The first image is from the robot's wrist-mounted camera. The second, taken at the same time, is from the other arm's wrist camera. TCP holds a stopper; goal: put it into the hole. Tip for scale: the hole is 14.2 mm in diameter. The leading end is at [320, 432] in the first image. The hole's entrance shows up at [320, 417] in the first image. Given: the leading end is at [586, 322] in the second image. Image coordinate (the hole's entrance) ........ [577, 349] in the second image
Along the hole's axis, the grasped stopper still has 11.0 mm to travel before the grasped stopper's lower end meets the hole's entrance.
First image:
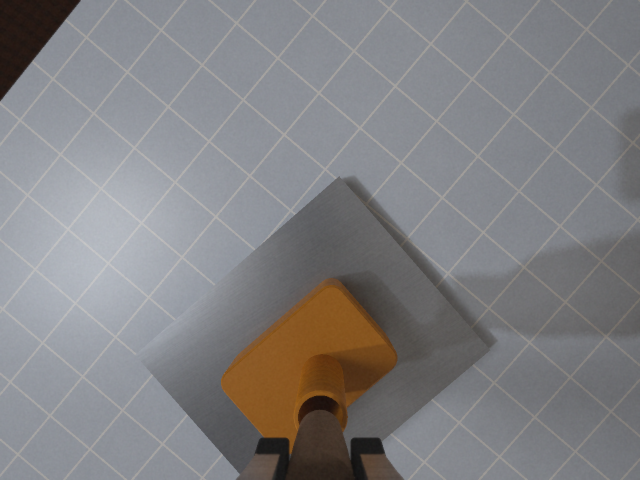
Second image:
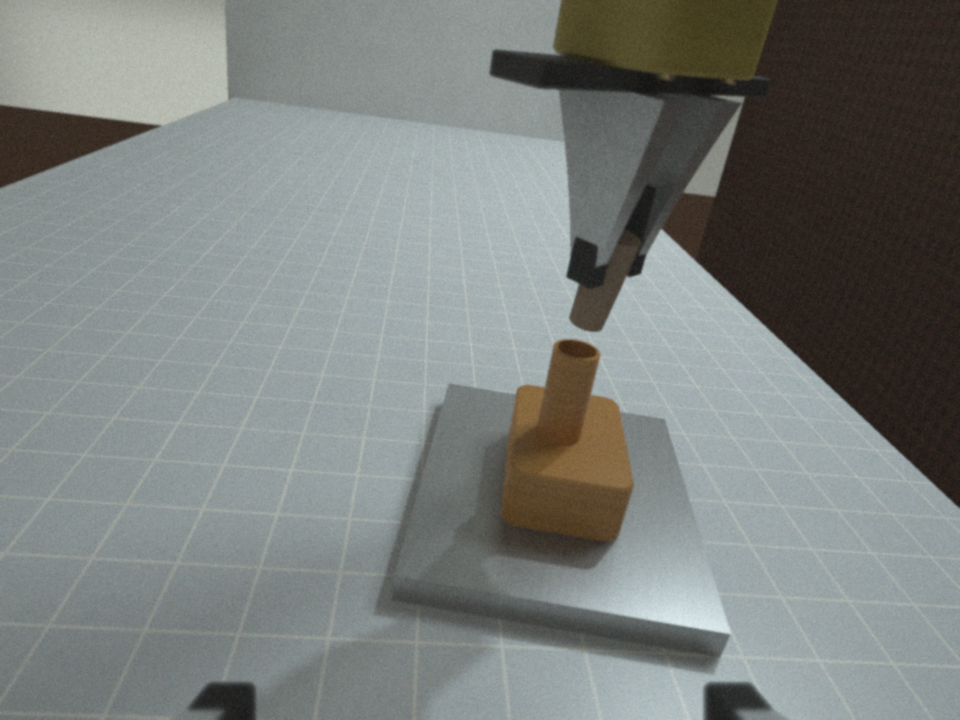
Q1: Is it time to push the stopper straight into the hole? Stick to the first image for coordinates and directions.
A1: Not yet. Tilt the stopper's rear end 8.8° away from the camera, pivoting on its leading end. Move the stopper 1 mm away from the camera. Then push it straight in.
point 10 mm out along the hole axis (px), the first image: [319, 434]
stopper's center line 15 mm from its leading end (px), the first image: [320, 454]
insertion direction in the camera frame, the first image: [0.02, -0.03, 1.00]
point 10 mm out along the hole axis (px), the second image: [582, 323]
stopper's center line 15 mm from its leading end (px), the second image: [600, 284]
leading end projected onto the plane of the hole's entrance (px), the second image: [579, 350]
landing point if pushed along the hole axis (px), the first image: [320, 414]
